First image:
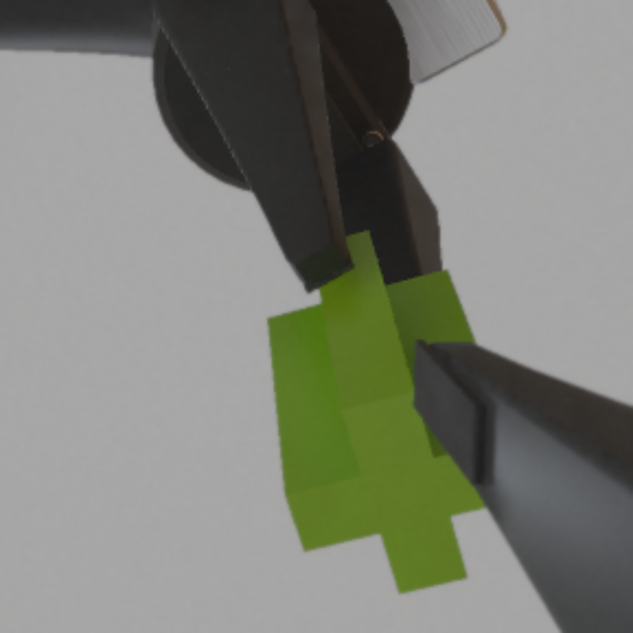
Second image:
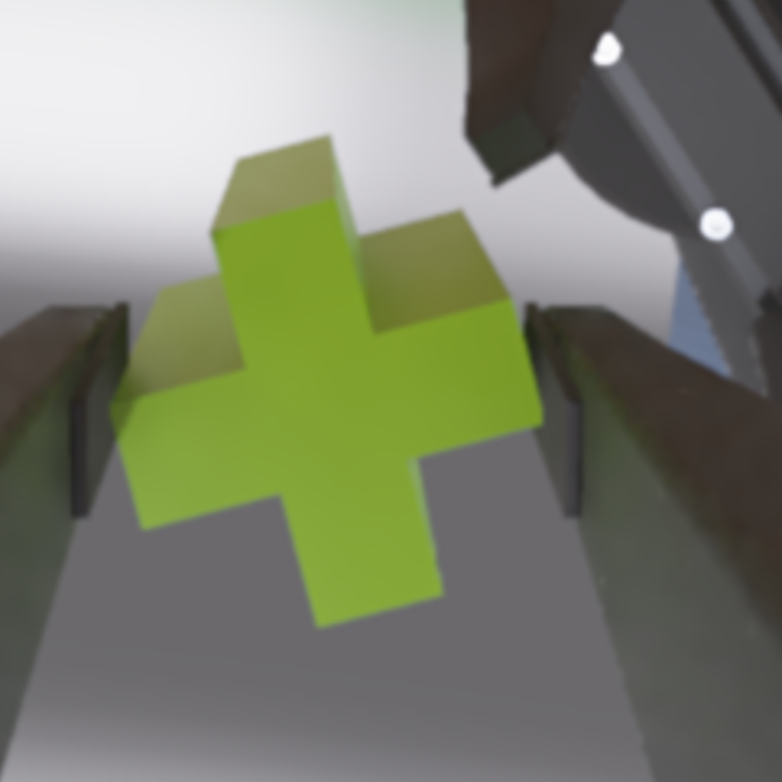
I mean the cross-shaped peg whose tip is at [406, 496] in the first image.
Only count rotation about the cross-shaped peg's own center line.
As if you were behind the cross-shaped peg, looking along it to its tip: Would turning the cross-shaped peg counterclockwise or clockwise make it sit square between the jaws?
Clockwise
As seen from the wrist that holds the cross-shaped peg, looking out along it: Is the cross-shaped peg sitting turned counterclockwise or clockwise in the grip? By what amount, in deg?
Counterclockwise, 15°
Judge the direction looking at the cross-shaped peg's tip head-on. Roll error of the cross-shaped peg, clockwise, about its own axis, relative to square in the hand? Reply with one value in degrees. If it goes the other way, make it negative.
+15
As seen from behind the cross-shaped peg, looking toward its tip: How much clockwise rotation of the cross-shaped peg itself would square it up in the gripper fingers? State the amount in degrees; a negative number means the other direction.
+15
